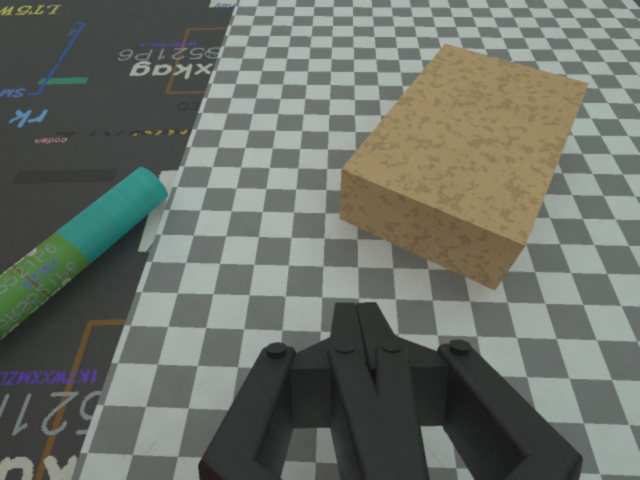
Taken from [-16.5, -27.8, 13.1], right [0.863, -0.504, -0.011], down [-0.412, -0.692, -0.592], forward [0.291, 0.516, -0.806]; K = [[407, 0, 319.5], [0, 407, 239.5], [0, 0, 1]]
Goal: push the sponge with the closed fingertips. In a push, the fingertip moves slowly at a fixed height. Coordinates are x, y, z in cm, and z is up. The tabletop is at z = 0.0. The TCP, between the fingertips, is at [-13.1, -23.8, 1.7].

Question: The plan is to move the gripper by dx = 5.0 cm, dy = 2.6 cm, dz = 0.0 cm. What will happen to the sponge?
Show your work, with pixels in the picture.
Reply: The push goes from [355, 325] to [431, 205].
In the picture, it goes mostly up.
The center of mass is at [466, 149]. Projected to the push's height, it's at [468, 143].
The push's line passes through the center of mass.
Pushing up, through the center of mass, slides it with almost no turn.
Answer: It slides along with almost no turn.

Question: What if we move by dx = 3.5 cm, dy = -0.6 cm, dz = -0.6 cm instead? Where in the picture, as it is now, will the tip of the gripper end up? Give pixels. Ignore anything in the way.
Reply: [452, 296]

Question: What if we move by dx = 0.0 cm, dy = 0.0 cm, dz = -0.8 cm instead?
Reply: [354, 336]

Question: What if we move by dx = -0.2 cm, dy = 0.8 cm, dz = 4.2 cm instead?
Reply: [337, 223]

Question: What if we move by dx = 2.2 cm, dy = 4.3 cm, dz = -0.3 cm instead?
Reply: [341, 208]
